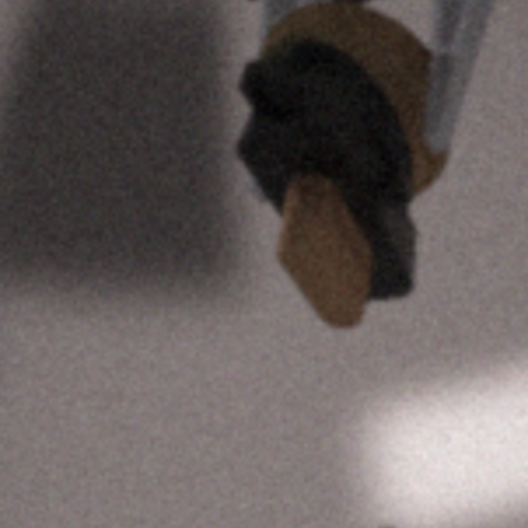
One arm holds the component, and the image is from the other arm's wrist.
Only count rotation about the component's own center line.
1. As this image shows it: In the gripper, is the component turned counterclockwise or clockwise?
clockwise
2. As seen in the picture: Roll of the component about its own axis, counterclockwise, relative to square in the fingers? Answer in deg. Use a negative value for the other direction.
-8
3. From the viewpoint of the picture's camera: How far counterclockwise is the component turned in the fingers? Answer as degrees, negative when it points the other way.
-8
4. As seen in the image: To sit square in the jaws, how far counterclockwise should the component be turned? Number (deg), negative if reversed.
8
